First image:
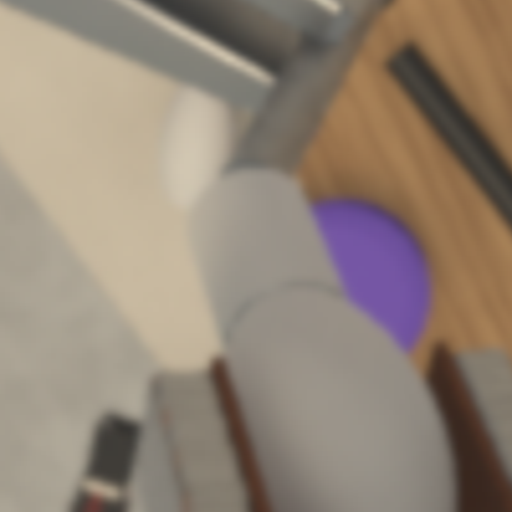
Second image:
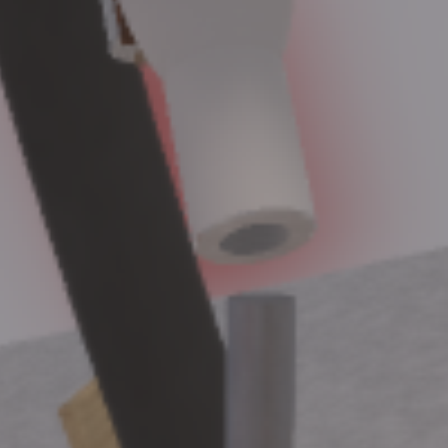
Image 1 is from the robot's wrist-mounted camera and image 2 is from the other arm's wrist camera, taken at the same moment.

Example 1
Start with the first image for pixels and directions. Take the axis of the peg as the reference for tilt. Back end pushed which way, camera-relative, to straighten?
Away from the camera.
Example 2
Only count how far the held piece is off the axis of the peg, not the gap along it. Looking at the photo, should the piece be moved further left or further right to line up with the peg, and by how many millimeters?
Further left, 1 mm
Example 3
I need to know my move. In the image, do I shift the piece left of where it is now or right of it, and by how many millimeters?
Left of it, 1 mm
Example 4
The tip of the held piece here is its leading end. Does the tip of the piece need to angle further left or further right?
Further right
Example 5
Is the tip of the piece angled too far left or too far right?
Too far left
